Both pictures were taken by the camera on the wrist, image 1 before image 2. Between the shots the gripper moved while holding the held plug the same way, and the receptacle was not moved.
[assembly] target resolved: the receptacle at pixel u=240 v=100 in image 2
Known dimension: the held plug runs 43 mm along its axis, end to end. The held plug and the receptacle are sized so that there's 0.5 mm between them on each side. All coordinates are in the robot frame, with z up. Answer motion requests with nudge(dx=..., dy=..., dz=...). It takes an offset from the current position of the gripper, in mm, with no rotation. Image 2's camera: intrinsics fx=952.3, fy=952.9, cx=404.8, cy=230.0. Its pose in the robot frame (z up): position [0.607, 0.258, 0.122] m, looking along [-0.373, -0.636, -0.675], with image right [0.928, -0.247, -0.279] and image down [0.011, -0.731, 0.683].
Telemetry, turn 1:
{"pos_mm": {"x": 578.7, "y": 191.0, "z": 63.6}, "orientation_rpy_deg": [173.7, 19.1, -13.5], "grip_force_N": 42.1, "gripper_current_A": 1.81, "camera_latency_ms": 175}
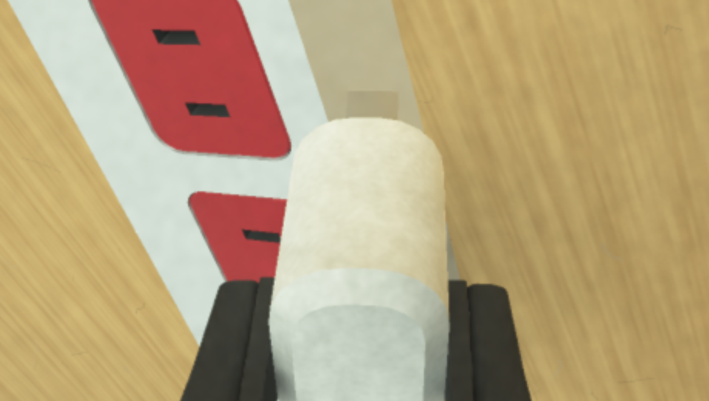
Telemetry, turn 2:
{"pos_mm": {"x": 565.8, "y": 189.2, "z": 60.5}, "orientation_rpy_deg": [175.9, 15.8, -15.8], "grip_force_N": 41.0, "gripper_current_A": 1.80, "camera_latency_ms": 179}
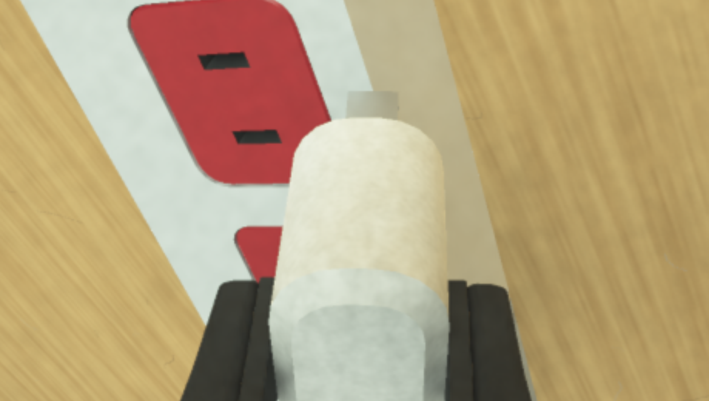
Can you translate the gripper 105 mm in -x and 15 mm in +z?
nudge(dx=-105.0, dy=0.0, dz=15.0)
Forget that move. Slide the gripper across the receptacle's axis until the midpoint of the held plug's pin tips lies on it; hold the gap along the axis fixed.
nudge(dx=-19.4, dy=4.6, dz=0.0)
